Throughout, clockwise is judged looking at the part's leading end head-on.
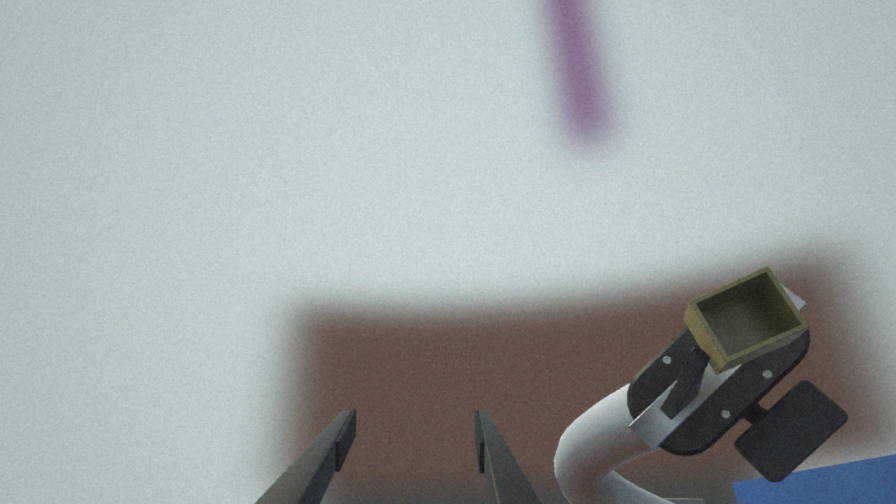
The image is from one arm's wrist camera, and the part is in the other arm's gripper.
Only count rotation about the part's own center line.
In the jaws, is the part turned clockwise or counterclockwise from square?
Clockwise

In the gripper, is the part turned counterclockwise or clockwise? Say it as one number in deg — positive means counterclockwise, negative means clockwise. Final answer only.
-19
